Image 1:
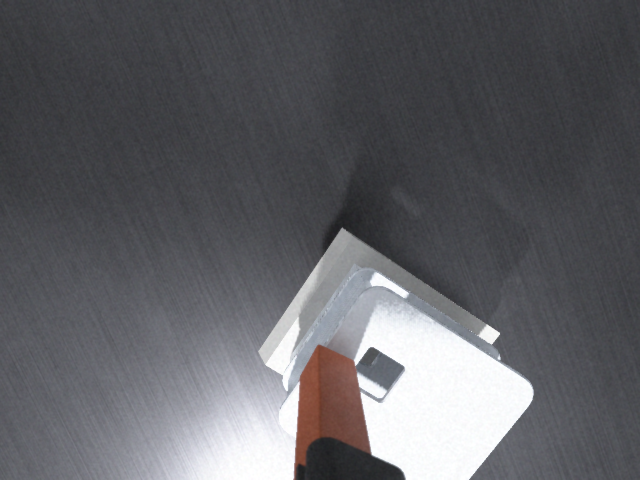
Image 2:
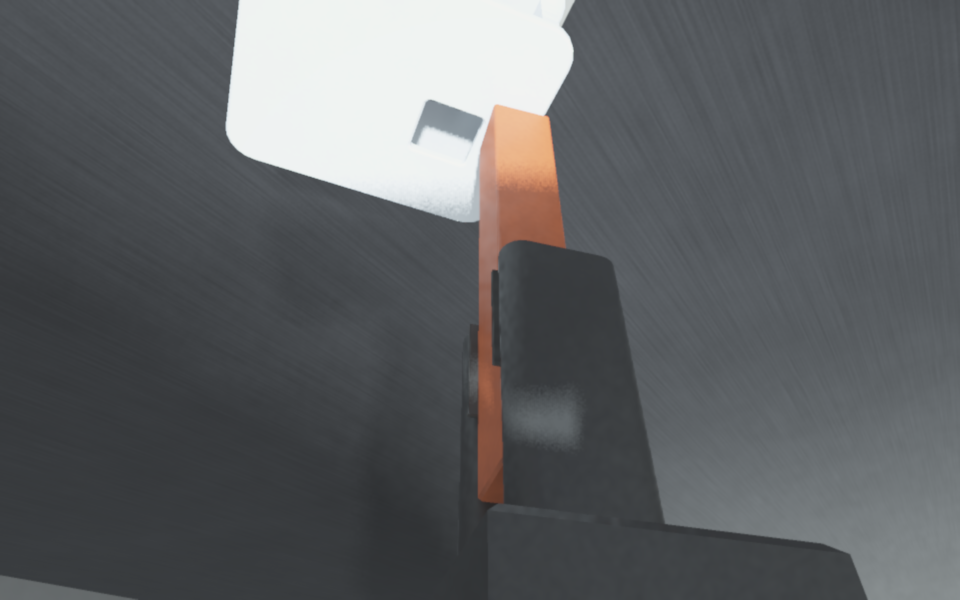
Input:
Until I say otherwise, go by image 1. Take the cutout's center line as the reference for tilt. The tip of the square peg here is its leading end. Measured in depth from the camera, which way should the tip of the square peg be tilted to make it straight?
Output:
Away from the camera
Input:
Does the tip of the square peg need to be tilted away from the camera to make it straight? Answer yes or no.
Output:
yes
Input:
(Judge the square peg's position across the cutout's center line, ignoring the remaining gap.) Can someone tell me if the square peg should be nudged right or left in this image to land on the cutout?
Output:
It should be nudged right.
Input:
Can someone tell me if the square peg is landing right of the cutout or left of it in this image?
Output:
It's landing left of it.
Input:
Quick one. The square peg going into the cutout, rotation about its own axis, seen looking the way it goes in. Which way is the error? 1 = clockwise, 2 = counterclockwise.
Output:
2
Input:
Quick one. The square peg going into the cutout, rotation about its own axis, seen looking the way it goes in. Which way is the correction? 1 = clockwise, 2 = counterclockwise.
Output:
1
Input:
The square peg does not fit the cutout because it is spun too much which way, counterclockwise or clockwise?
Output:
counterclockwise
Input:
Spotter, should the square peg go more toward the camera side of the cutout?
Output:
No
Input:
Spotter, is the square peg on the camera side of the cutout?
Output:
Yes
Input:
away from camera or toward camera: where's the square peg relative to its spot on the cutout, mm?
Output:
toward camera, 4.3 mm
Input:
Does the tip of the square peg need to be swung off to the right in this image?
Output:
No.
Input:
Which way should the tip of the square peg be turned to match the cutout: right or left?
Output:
Left
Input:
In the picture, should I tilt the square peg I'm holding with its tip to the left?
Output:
Yes
